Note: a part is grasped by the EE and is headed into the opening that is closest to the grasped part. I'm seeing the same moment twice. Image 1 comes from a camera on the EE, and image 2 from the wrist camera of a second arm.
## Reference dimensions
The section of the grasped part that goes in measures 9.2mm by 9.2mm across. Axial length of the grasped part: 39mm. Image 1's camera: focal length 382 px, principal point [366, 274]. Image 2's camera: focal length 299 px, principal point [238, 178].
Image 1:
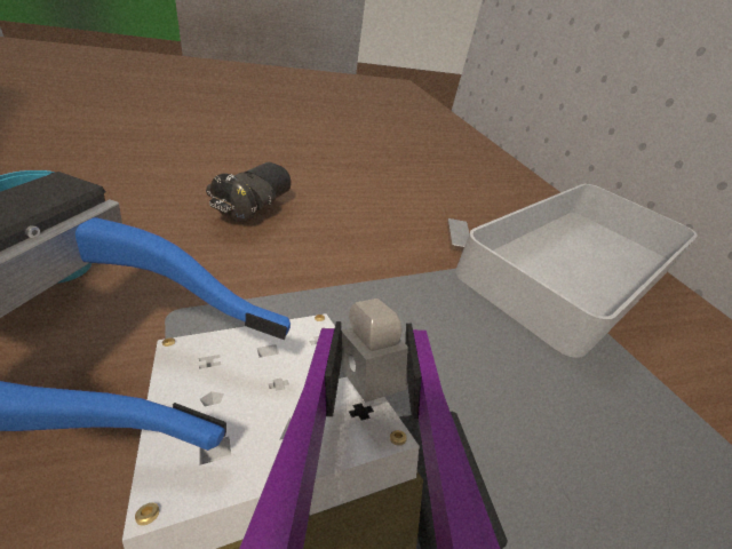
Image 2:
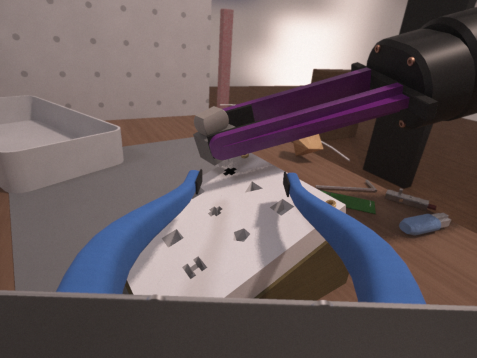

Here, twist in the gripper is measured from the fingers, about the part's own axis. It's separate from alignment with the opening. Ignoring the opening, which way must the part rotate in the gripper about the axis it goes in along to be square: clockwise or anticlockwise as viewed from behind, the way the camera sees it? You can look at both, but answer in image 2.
clockwise

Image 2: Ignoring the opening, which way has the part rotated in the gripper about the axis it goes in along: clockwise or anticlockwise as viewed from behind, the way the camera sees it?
anticlockwise

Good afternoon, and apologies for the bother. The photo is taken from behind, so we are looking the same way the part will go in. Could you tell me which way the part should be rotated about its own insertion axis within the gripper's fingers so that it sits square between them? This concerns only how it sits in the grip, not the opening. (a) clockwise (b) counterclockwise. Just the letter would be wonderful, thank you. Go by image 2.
a

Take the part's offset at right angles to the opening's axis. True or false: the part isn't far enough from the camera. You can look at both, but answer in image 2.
False

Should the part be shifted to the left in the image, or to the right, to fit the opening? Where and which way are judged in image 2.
It should be shifted to the right.
